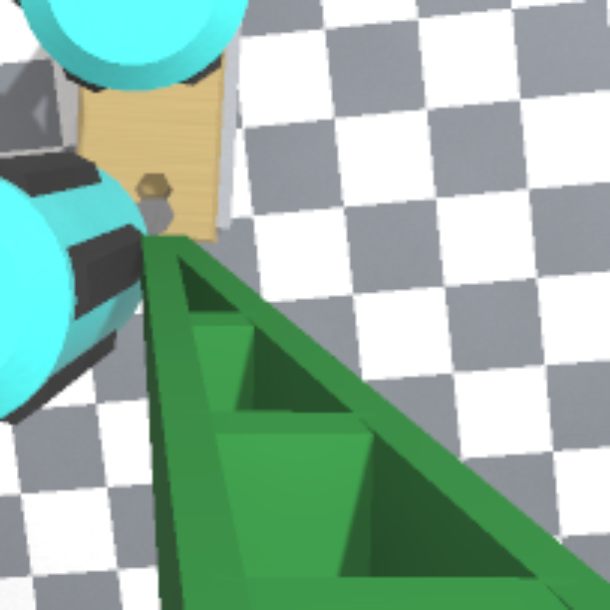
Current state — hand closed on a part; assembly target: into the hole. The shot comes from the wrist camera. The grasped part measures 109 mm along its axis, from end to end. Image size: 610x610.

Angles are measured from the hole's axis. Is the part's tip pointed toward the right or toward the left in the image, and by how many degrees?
Toward the right, 9°
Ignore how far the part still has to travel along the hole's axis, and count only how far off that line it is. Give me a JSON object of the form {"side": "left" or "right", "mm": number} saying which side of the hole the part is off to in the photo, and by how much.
{"side": "right", "mm": 1.1}
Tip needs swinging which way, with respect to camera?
Toward the camera.
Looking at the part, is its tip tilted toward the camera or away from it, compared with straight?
away
